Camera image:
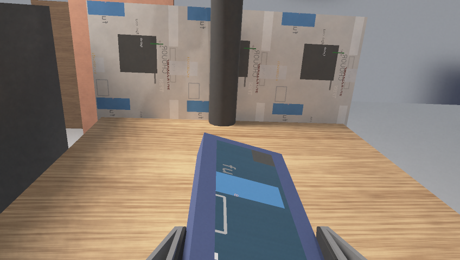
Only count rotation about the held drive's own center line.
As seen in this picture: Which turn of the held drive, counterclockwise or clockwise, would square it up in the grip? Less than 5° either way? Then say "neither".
Counterclockwise
